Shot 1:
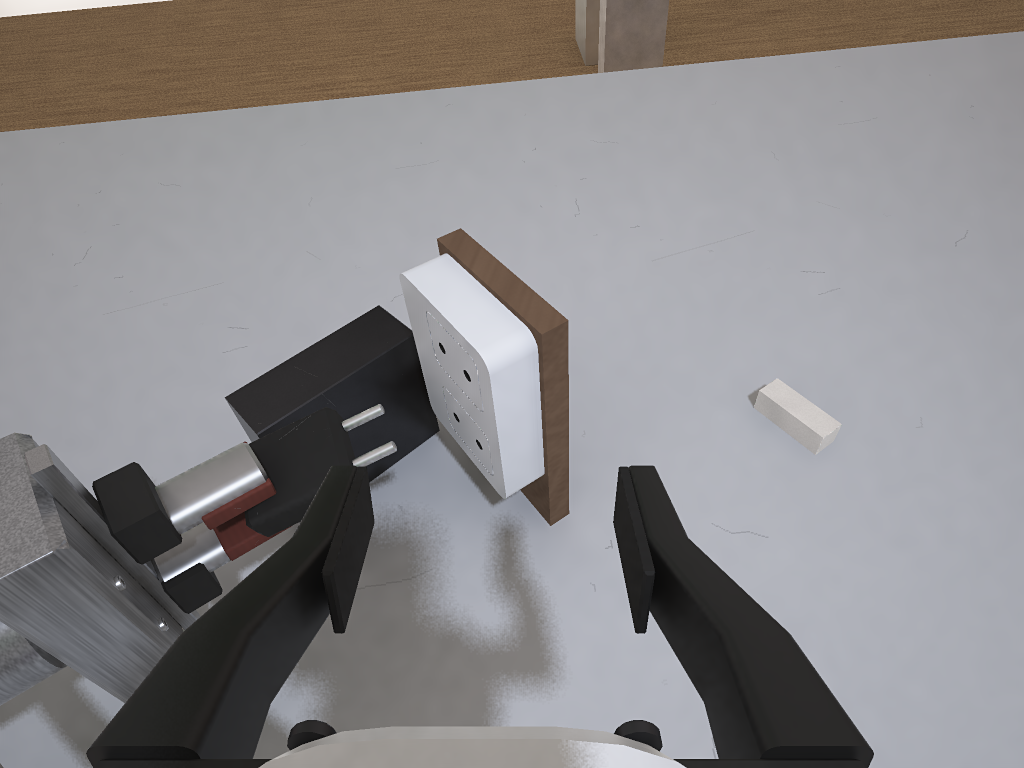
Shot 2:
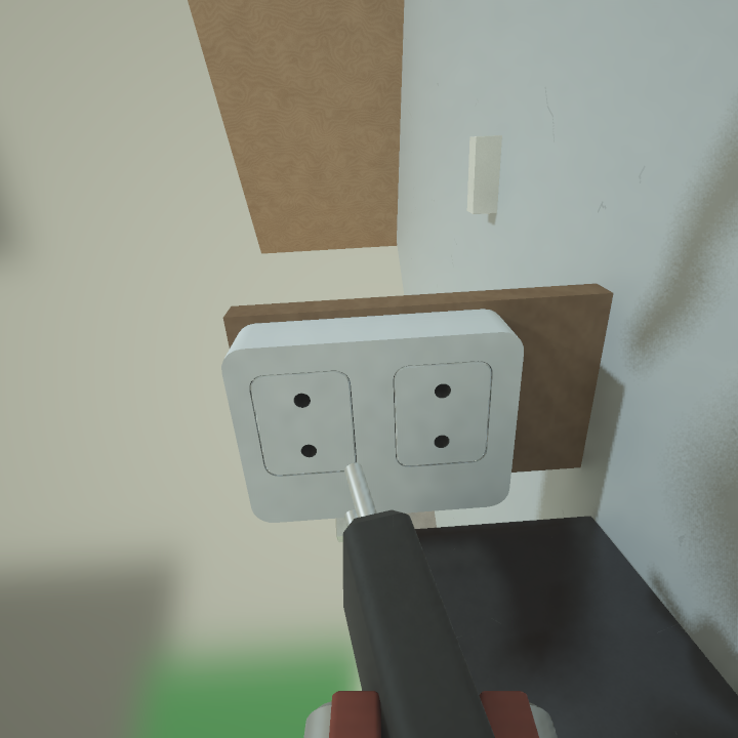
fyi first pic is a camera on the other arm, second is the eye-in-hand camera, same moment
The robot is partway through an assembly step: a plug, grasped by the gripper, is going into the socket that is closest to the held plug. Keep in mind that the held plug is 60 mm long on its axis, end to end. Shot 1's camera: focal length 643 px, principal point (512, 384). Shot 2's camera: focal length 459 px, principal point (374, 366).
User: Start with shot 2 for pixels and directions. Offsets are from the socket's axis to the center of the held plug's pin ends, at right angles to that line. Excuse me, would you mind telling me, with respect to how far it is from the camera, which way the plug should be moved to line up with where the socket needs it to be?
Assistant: Farther from the camera

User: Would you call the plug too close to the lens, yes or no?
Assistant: Yes

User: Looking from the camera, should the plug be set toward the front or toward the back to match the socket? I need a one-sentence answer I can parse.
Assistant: It should be set toward the back.

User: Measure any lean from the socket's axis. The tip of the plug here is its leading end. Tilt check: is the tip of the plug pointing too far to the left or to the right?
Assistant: left

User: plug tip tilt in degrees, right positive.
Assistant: -14

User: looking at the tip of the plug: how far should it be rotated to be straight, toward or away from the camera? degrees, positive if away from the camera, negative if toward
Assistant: +12°

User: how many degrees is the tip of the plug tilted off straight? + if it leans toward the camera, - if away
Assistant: +12°

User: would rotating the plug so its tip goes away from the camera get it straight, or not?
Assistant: yes

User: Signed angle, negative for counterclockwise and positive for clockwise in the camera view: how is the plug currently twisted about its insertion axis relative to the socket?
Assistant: 3°

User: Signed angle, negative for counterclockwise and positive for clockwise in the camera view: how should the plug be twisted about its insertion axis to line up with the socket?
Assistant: -3°

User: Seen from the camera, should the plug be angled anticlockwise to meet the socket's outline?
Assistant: Yes

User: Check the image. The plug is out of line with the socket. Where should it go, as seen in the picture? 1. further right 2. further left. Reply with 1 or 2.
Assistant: 2

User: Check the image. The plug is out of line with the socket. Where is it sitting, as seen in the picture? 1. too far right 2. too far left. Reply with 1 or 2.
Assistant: 1
